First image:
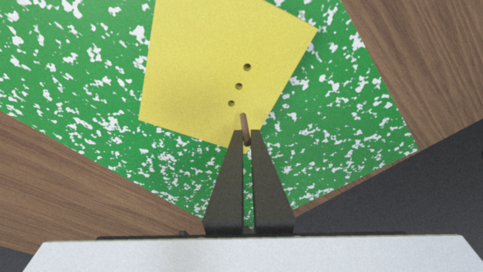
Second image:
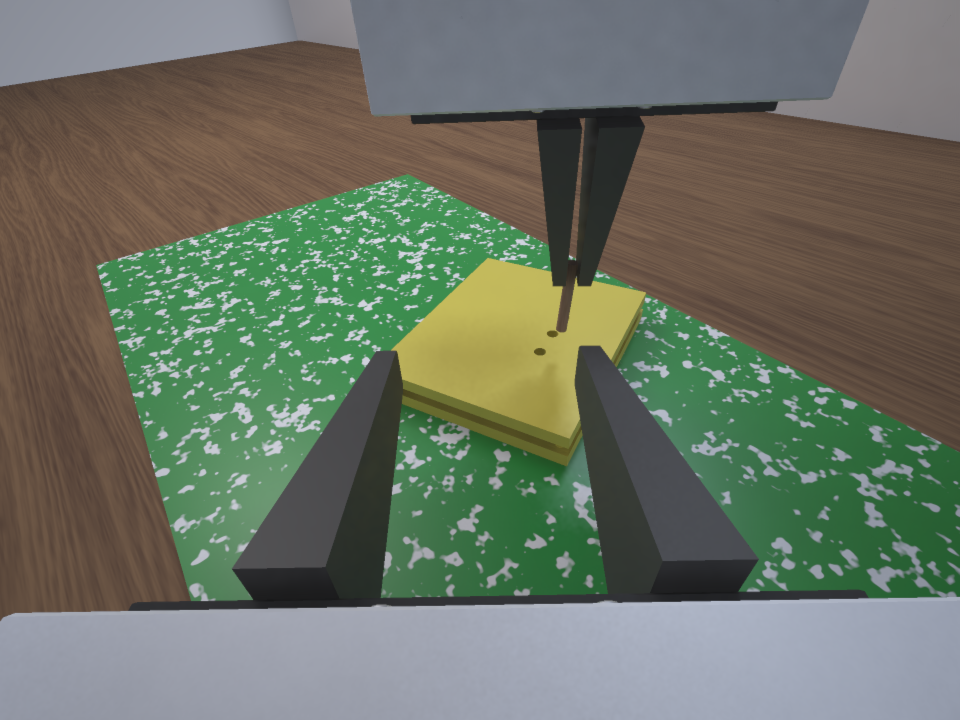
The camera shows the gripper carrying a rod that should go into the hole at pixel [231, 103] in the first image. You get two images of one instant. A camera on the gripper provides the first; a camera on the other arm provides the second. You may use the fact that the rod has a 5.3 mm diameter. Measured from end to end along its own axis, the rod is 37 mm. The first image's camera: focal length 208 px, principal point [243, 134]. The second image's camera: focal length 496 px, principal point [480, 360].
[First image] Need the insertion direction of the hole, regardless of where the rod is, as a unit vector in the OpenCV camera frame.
[0.00, -0.60, 0.80]
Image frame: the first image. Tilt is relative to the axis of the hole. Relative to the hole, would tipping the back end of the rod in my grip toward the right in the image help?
No
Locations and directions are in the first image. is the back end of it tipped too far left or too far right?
right
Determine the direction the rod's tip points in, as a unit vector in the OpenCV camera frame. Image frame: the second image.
[-0.03, 0.77, 0.64]
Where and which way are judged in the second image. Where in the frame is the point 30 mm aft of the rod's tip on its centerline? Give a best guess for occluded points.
[570, 276]
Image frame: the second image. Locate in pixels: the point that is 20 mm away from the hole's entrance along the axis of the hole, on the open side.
[541, 320]
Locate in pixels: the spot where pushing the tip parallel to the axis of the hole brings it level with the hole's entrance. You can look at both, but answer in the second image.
[559, 354]
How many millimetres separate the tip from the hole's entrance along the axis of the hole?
16.2 mm
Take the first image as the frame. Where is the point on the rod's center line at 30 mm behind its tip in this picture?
[246, 137]
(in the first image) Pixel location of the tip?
[242, 115]
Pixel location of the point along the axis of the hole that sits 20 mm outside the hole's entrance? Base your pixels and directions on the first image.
[230, 115]
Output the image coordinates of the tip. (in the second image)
[561, 329]
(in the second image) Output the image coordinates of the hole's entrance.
[539, 351]
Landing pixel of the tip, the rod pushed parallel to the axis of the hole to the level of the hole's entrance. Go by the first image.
[242, 105]
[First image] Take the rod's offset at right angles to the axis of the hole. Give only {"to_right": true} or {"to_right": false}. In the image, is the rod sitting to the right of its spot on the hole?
{"to_right": true}
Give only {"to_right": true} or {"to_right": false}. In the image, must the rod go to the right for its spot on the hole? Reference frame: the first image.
{"to_right": false}
